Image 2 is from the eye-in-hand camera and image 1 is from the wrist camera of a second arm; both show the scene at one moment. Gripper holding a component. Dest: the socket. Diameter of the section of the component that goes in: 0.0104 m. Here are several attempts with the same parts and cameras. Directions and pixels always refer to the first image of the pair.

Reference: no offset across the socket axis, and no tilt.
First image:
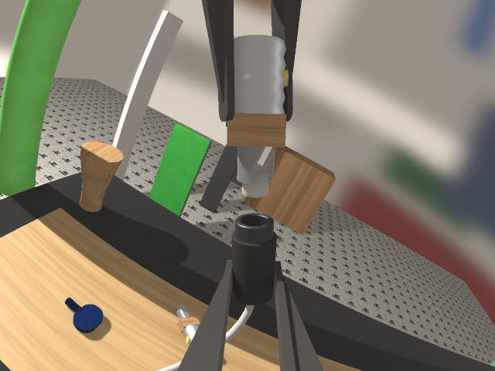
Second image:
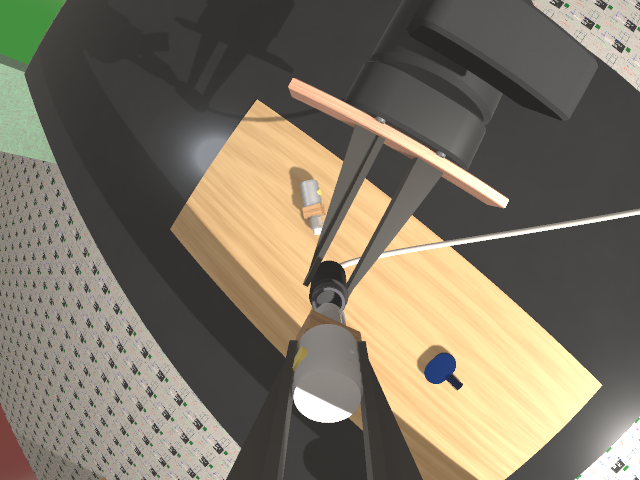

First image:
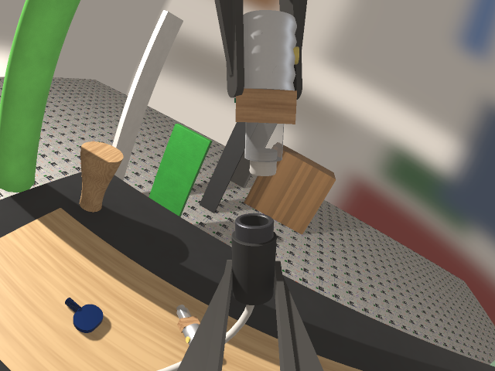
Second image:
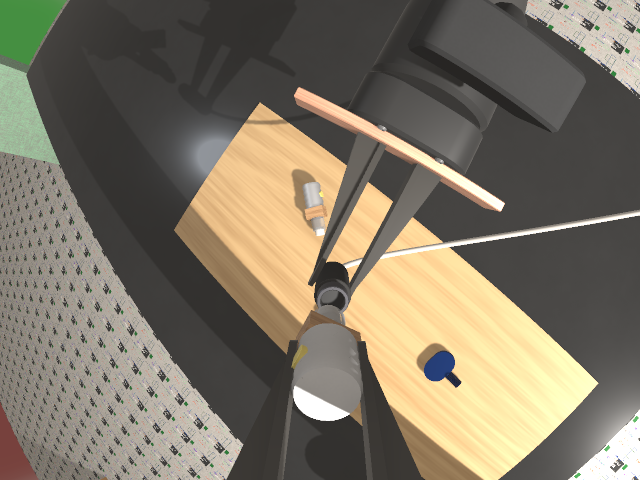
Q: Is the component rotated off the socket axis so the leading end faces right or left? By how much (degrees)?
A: 0.9° left
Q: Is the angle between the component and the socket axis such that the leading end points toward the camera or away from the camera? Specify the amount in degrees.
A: 1.8° away
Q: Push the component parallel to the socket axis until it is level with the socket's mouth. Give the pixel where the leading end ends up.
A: (261, 220)
